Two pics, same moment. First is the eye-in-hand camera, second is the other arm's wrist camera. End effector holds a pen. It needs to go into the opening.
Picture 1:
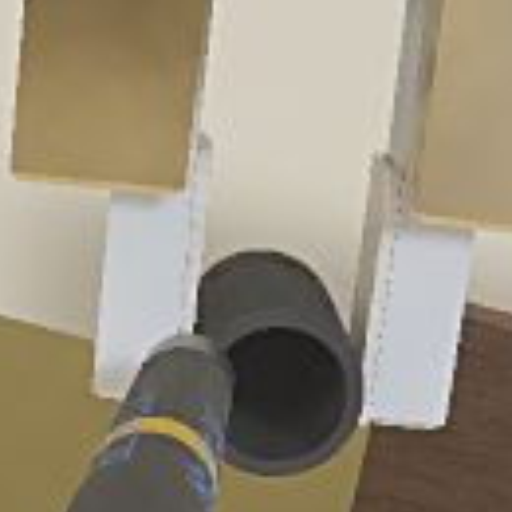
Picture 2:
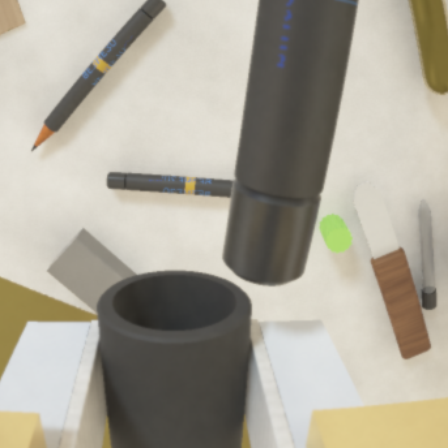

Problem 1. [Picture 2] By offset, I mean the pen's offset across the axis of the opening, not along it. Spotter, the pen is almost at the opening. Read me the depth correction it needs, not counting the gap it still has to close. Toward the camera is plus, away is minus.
-1.7 mm
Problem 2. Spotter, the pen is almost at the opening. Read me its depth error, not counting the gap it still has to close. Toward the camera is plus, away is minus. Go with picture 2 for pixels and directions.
+1.7 mm
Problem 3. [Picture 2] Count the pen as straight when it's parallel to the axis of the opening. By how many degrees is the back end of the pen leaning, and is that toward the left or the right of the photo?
5.9°, toward the right.
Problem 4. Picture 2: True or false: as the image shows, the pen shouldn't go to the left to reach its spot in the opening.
False
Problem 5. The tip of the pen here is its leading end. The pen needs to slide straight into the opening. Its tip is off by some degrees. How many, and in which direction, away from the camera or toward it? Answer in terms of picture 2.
5.8 degrees, away from the camera.
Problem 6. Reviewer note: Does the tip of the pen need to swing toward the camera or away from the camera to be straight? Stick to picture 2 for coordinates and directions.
The tip needs to swing 5.8° toward the camera.
